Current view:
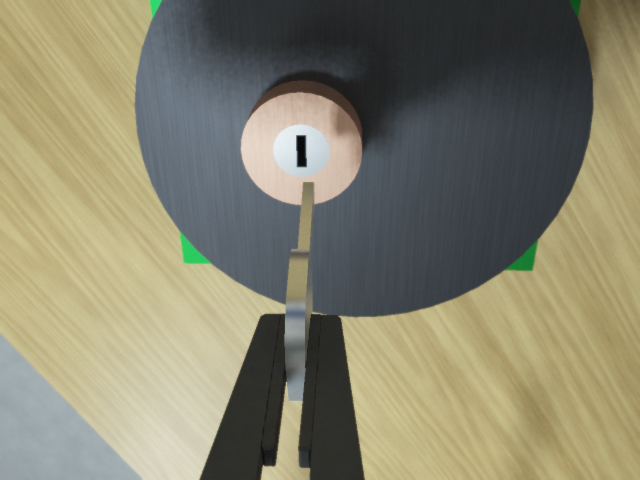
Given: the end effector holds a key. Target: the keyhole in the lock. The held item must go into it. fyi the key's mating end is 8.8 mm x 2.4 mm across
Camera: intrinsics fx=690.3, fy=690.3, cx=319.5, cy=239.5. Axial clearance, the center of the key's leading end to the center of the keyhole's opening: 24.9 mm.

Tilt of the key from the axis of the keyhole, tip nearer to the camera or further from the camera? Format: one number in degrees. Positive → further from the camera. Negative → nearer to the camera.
-13
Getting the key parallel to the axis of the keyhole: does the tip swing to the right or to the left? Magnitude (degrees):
right, 3°
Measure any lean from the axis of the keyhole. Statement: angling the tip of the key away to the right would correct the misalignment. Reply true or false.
true
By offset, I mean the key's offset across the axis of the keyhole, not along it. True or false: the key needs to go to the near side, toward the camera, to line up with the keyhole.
False
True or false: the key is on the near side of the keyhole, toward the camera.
True
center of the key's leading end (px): (309, 188)
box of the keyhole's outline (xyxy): [295, 134, 306, 167]
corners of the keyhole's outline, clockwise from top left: (295, 134), (306, 134), (306, 167), (296, 167)
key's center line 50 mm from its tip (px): (297, 369)
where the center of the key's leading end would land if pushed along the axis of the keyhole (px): (315, 145)
